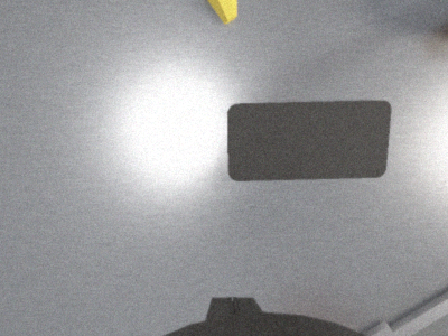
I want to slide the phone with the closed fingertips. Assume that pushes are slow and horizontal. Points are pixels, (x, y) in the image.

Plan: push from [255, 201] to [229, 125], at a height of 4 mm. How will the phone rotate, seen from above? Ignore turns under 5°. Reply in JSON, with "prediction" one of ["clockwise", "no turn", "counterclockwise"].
{"prediction": "clockwise"}
